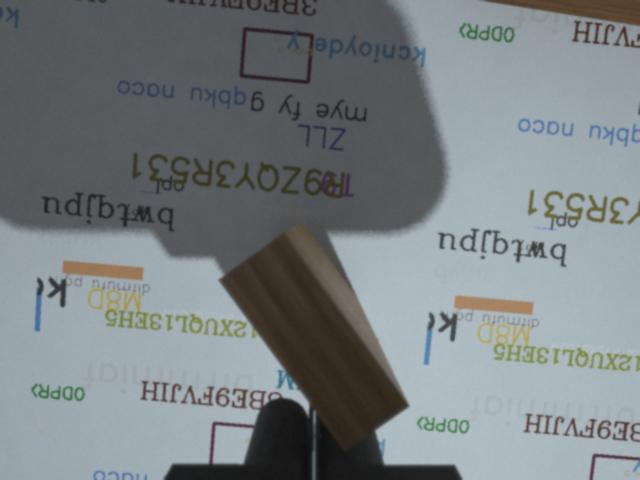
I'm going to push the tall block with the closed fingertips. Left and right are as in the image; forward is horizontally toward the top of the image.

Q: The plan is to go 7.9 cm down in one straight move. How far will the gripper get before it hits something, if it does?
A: About 3.4 cm
